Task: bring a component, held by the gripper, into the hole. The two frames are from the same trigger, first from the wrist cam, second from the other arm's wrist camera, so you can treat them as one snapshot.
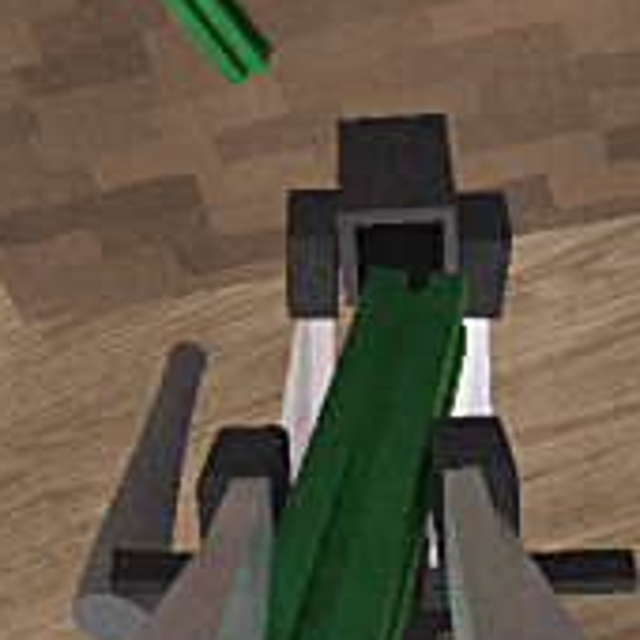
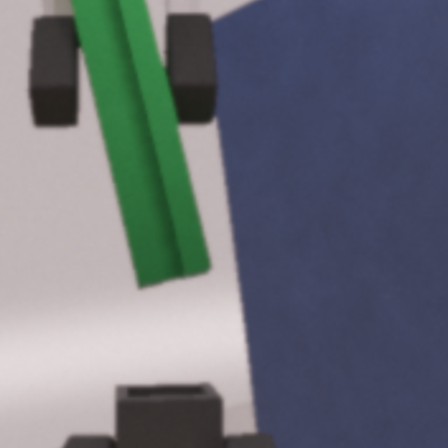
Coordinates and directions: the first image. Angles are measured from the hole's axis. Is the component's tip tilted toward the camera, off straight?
No.

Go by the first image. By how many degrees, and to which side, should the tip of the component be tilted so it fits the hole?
12° to the left

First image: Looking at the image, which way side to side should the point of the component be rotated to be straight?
Left

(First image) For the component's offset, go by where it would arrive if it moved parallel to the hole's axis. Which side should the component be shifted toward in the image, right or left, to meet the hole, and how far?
Left, 2.5 mm

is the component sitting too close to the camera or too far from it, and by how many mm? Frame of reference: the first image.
too close to the camera, 5.9 mm

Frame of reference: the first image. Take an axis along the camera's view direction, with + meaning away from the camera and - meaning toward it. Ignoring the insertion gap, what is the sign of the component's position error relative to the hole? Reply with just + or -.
-
